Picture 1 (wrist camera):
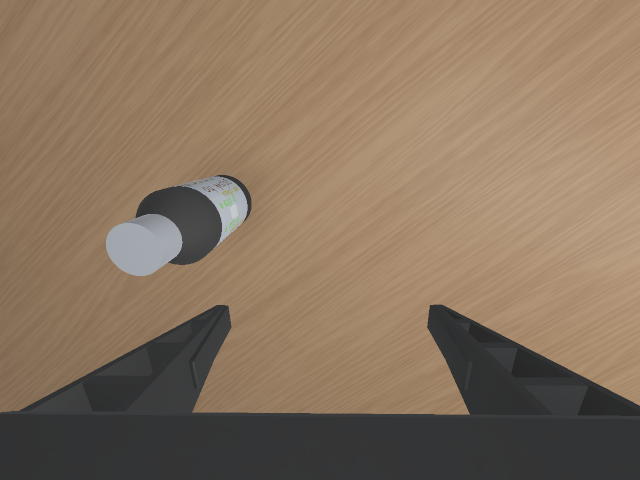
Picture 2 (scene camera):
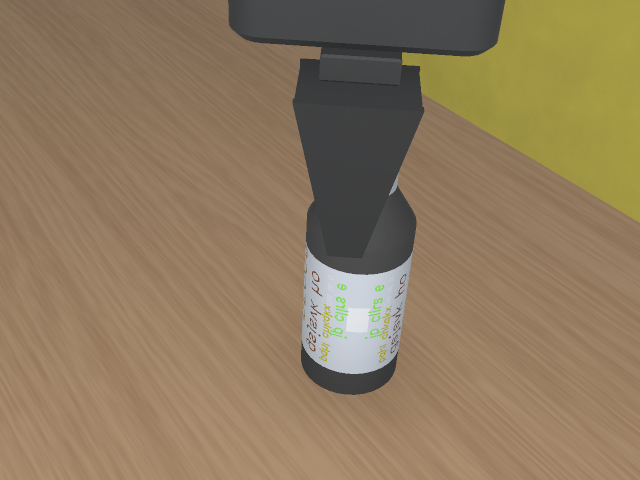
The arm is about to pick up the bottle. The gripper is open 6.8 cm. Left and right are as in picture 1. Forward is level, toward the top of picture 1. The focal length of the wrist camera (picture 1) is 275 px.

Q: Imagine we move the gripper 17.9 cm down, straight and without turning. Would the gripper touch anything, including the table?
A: Yes

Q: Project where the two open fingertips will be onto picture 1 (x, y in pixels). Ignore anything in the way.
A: [291, 208] and [362, 207]

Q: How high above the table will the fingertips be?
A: -0.7 cm

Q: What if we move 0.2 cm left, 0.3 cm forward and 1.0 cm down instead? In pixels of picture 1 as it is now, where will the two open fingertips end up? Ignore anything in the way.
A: [233, 293] and [415, 292]

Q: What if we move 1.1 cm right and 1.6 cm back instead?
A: [263, 353] and [452, 354]

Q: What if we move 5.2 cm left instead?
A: [83, 314] and [276, 313]

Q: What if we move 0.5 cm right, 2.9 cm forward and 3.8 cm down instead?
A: [264, 211] and [418, 209]

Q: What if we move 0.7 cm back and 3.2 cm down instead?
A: [254, 289] and [401, 288]

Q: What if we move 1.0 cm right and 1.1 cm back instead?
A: [260, 343] and [452, 343]
